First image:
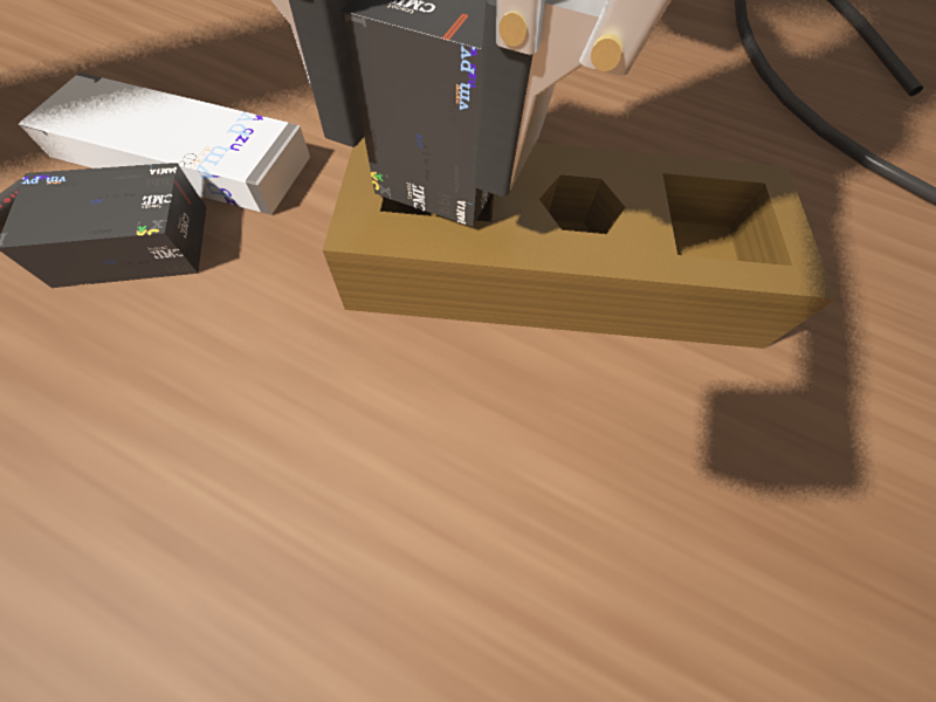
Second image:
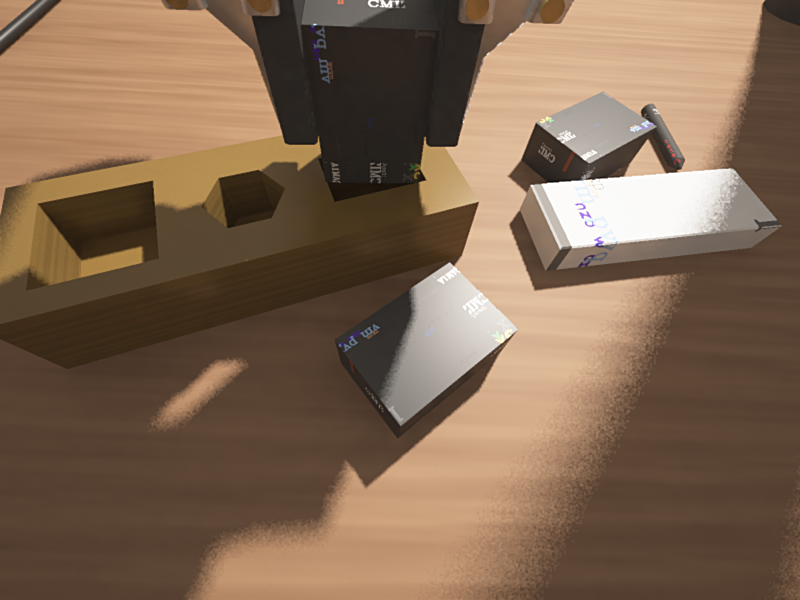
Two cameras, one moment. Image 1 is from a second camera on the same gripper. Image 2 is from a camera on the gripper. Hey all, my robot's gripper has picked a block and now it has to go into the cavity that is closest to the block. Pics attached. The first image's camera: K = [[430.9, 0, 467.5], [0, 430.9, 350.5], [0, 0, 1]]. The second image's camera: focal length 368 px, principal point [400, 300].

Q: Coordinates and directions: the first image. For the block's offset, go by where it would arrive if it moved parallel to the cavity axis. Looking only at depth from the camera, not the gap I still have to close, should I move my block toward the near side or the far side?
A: Toward the far side.
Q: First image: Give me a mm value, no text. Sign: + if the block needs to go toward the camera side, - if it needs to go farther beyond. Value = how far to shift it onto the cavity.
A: -1
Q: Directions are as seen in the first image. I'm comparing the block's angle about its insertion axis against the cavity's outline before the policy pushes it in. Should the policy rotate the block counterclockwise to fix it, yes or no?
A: Yes.
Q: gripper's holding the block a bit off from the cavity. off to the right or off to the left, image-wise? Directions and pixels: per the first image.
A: to the left
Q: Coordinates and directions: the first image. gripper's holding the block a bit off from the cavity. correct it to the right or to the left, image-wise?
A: to the right
